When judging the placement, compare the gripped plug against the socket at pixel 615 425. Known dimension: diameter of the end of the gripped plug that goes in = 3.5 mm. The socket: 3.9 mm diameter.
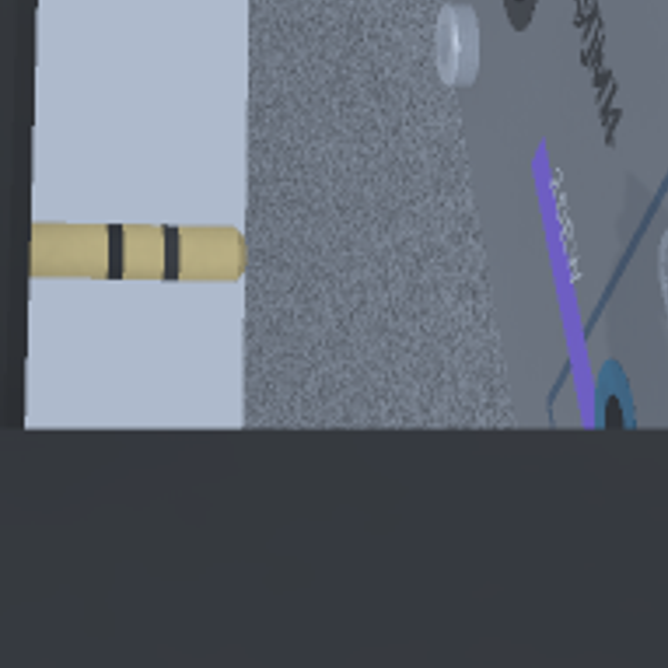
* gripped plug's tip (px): (243, 254)
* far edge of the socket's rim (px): (605, 424)
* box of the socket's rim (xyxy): [605, 393, 625, 457]
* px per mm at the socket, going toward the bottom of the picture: 16.3
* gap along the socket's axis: 0.0232 m
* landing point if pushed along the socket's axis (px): (611, 257)

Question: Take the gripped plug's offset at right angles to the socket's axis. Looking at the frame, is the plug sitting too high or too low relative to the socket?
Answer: Too high

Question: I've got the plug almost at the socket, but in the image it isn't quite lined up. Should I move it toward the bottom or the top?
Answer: bottom
